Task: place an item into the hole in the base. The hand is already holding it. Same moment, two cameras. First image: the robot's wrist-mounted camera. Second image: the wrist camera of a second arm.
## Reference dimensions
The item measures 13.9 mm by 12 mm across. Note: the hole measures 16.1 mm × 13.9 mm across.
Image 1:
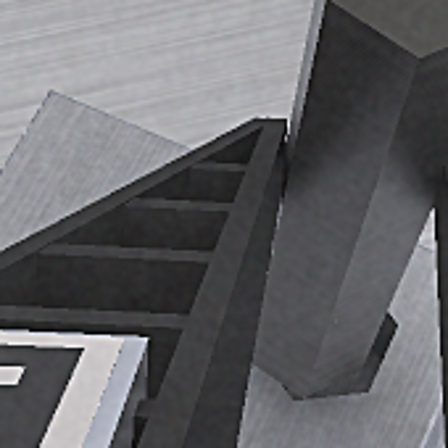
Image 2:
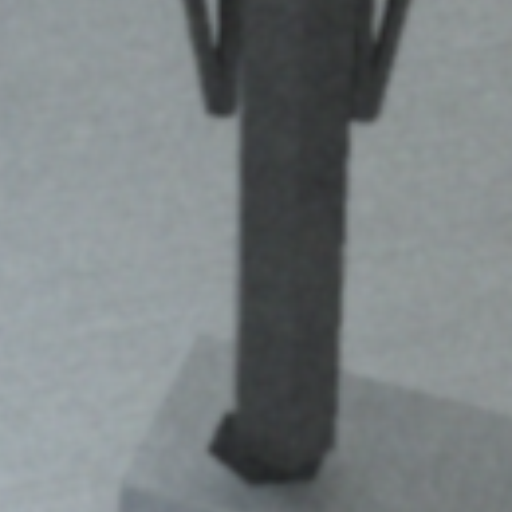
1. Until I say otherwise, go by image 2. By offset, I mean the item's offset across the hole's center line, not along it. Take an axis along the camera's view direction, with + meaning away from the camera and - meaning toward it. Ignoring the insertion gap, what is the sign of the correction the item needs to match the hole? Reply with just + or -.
-

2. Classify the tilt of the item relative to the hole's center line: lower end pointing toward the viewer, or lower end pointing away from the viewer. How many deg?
1.5 deg toward

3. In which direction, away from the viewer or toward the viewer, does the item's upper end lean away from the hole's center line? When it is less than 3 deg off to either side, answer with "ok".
ok

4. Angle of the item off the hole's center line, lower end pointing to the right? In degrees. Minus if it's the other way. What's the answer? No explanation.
5.3

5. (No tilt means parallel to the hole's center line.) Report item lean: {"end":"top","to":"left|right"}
{"end":"top","to":"left"}

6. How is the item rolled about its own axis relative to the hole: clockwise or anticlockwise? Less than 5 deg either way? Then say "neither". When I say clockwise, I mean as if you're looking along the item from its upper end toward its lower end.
Anticlockwise
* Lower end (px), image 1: (308, 333)
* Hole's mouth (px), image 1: (325, 333)
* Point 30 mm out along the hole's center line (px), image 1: (328, 231)
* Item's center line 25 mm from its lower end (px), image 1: (330, 262)
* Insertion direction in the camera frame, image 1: [-0.09, 0.53, 0.85]
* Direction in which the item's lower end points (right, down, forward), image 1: [-0.17, 0.48, 0.86]
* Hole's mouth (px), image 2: (269, 445)
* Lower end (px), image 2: (284, 432)
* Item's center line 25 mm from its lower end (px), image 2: (289, 263)
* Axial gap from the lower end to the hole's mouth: 2 mm
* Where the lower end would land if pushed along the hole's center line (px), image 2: (283, 442)
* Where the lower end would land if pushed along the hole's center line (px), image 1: (308, 338)
